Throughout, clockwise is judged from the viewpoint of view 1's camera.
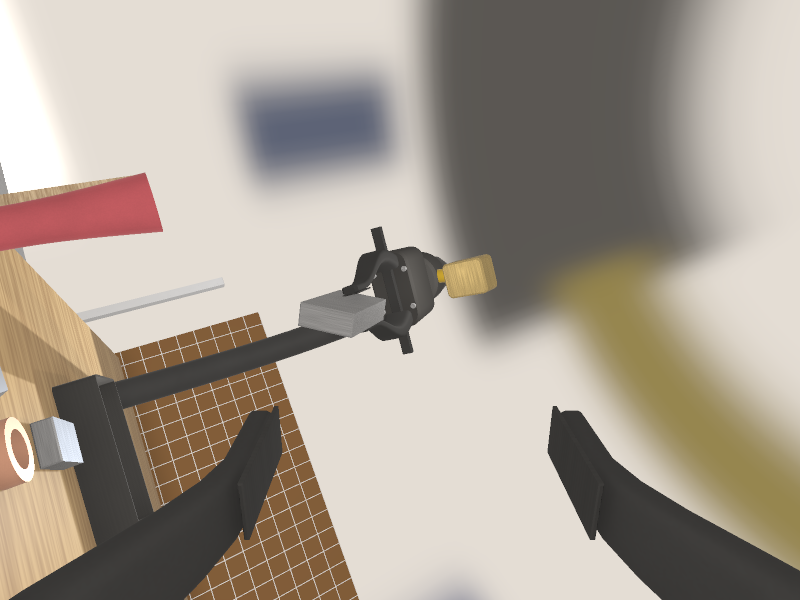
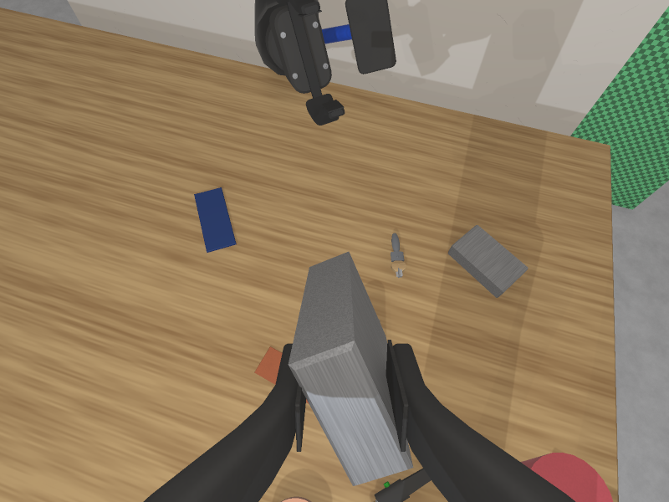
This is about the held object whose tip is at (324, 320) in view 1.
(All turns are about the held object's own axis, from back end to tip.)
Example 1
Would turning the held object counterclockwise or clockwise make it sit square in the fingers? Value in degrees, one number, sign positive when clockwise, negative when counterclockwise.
-23.1
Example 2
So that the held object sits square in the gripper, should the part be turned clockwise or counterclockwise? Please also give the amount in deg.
23.1° counterclockwise
